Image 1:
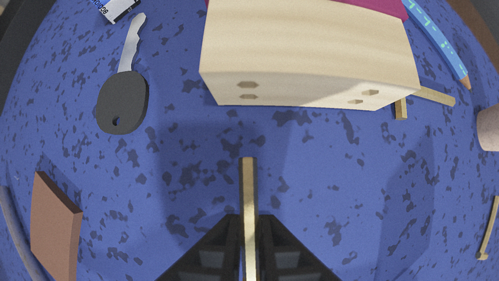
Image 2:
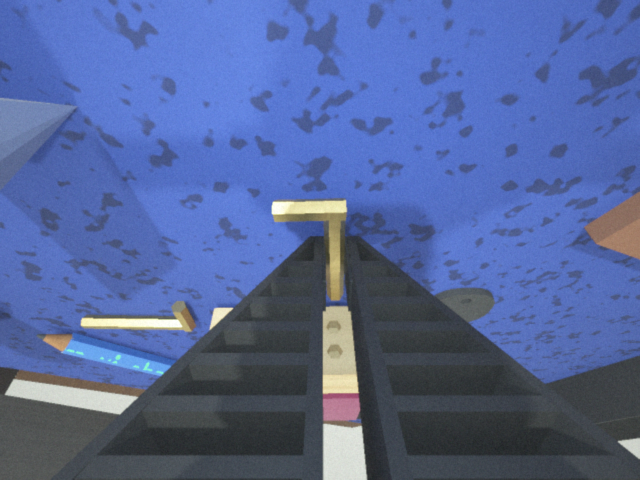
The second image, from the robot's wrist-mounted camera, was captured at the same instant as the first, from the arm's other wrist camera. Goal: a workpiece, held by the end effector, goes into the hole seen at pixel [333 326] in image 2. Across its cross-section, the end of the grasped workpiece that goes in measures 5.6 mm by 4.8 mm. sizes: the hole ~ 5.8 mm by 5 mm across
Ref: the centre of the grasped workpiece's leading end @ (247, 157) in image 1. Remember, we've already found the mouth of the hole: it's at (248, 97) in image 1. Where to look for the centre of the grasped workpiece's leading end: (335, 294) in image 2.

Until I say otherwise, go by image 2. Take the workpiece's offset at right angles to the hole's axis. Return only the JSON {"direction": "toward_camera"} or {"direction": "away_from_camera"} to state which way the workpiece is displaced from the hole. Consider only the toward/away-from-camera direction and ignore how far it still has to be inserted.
{"direction": "away_from_camera"}

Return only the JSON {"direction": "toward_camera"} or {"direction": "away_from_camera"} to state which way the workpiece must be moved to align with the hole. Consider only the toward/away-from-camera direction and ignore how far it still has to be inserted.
{"direction": "toward_camera"}
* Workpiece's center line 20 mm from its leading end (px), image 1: (249, 223)
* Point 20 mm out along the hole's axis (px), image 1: (247, 167)
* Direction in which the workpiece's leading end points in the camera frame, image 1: [-0.02, -0.99, 0.11]
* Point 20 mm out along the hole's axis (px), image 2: (335, 300)
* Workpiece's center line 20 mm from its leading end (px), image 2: (334, 260)
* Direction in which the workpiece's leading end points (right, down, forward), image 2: [0.04, 0.64, 0.76]
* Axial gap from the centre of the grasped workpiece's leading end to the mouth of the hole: 17.0 mm
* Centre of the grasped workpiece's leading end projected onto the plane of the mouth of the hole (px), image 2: (333, 317)
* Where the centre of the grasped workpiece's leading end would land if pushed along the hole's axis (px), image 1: (248, 101)

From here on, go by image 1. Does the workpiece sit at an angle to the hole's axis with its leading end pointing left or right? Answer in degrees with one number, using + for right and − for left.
-2

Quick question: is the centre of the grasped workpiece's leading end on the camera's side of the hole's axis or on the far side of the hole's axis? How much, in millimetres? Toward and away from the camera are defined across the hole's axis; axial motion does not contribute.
4.0 mm to the far side

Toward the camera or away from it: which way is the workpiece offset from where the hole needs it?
Away
